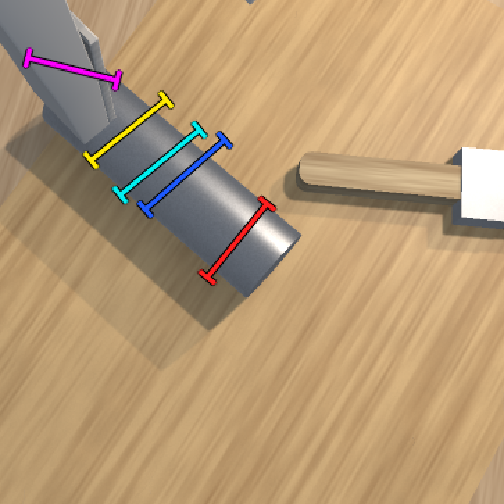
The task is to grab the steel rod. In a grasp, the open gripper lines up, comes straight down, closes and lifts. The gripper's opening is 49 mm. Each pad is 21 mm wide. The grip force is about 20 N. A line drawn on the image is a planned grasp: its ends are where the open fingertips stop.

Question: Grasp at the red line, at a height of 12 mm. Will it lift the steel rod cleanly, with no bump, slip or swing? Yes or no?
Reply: No
